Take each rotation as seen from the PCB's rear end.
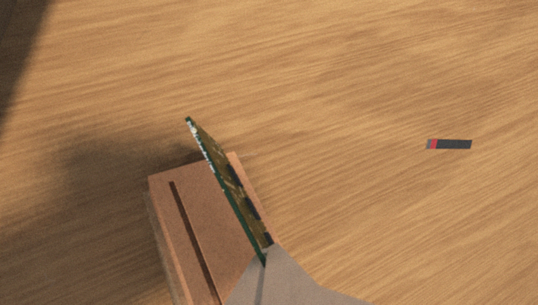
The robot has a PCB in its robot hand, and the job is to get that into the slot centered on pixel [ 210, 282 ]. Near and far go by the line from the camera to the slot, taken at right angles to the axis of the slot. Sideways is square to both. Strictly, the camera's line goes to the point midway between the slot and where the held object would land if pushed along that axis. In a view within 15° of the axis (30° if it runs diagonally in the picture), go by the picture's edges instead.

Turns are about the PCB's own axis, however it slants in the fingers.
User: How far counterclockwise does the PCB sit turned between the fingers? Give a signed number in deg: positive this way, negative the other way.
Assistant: 1
